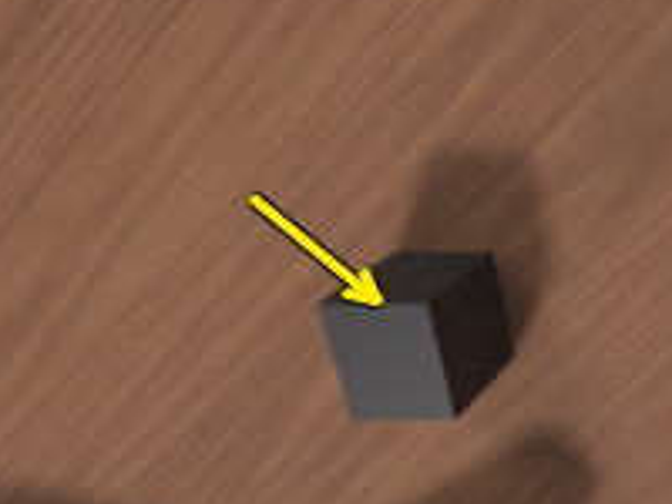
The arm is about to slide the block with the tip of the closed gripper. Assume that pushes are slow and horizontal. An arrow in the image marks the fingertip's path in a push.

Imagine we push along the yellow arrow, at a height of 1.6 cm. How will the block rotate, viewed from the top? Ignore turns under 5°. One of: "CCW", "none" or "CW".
none

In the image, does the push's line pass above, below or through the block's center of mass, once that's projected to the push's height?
Through it

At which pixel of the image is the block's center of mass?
(424, 332)

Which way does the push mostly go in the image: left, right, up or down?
right

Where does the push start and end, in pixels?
From (255, 200) to (376, 300)
